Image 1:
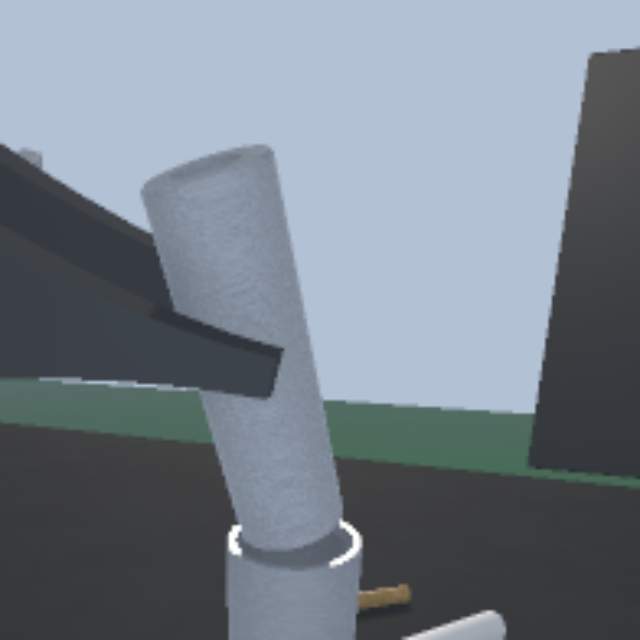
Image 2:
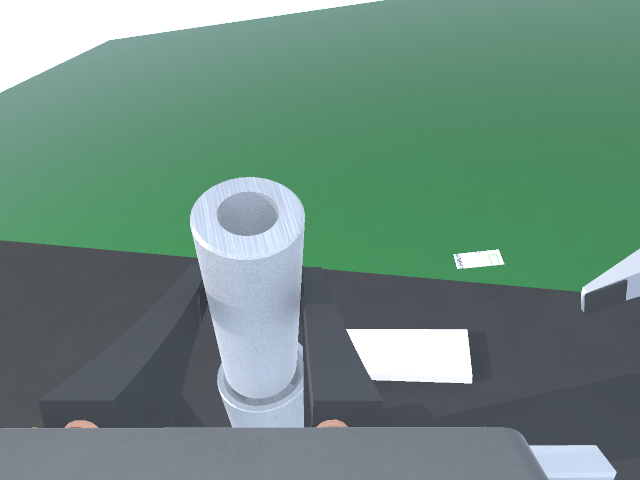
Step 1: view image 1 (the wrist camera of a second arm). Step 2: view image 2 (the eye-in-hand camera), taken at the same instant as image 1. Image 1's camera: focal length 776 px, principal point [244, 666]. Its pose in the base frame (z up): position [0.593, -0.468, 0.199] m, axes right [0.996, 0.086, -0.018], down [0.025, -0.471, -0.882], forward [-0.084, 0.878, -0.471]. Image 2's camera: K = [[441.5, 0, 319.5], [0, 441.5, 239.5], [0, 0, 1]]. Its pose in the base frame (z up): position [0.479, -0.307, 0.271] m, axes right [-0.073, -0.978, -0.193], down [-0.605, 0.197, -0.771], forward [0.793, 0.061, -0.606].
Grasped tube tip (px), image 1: [291, 520]
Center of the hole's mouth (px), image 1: [294, 539]
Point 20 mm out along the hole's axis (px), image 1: [296, 467]
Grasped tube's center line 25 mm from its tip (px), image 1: [270, 433]
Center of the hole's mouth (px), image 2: [264, 369]
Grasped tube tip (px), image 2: [260, 362]
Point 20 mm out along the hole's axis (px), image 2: [255, 335]
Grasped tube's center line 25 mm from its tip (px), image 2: [257, 330]
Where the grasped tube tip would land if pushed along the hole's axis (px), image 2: [262, 371]
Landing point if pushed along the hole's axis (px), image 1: [291, 538]

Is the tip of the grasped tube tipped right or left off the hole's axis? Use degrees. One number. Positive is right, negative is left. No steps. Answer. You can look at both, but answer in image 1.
14

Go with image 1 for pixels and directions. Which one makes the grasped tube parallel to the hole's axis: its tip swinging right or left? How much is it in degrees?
14° left

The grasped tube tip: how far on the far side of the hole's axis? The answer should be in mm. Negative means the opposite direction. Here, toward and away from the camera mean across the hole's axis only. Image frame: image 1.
0.5

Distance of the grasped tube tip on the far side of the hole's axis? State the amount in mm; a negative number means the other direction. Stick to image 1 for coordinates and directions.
0.5

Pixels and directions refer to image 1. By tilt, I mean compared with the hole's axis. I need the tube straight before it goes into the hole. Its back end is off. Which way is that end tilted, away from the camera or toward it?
Toward the camera.

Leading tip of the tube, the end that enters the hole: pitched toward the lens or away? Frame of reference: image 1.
Away

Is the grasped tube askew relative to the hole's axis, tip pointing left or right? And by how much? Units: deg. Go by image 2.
4° left

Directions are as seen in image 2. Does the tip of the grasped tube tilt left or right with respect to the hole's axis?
Left
